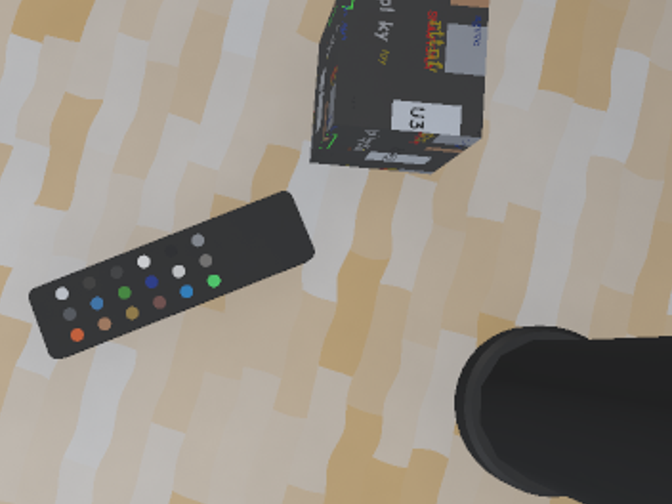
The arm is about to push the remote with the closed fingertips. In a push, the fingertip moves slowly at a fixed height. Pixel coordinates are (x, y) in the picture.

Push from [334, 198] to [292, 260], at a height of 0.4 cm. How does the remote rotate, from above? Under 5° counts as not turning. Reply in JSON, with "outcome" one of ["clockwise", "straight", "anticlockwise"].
{"outcome": "clockwise"}
